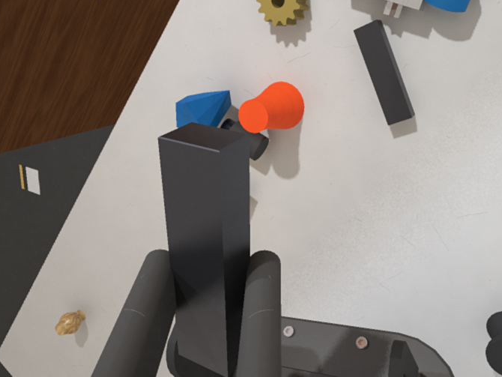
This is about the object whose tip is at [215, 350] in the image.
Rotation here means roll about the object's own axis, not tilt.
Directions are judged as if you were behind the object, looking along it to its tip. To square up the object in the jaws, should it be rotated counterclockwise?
Yes

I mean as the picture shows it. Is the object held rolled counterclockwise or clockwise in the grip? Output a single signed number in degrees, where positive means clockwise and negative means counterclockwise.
28

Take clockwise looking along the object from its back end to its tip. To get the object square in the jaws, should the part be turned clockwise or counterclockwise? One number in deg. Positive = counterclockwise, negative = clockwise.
28

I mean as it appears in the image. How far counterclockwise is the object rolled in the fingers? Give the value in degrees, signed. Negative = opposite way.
-28
